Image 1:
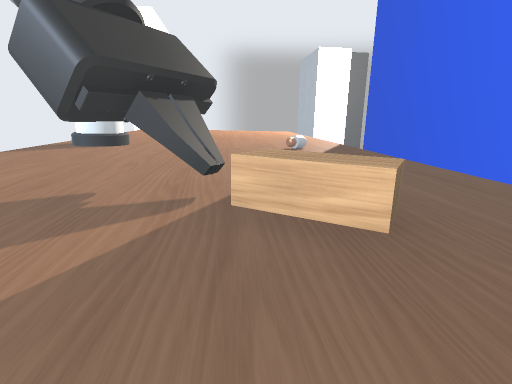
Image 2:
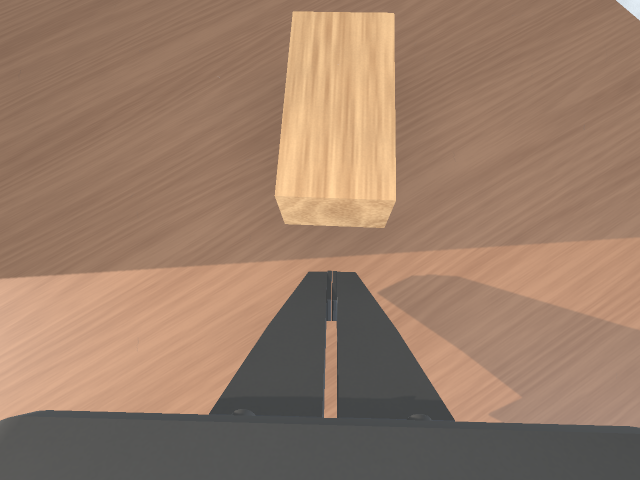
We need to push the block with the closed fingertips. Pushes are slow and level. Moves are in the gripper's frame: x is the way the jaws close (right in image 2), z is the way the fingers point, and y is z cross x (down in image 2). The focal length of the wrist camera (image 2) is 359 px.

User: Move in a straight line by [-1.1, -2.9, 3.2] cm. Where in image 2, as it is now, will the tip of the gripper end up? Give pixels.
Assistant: [307, 179]

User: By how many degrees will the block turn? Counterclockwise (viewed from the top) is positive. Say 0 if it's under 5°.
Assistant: -6

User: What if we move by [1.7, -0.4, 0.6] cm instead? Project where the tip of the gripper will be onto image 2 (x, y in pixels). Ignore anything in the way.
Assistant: [375, 263]
